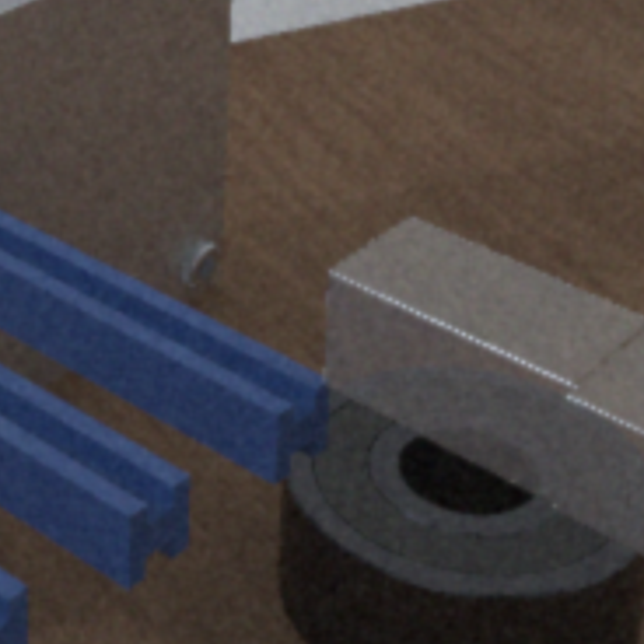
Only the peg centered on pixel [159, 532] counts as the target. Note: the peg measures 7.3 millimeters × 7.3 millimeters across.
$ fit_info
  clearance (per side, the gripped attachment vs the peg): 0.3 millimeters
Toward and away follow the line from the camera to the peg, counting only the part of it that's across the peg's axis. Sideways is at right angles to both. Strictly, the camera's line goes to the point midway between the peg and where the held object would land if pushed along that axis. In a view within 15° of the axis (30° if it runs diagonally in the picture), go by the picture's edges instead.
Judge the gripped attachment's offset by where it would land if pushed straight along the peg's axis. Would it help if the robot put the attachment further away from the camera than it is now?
No

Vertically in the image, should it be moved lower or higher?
Lower

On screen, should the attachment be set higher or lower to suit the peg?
lower

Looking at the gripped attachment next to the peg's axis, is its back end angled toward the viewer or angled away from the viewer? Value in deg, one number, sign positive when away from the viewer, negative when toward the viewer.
0
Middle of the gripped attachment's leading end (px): [367, 299]
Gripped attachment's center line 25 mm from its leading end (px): [622, 420]
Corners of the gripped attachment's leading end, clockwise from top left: [327, 268], [412, 211], [405, 329], [321, 389]
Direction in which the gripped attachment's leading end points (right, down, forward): [-0.70, -0.27, 0.66]
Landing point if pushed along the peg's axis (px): [366, 299]
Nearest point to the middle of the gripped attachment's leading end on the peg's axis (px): [161, 533]
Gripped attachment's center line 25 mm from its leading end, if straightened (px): [622, 420]
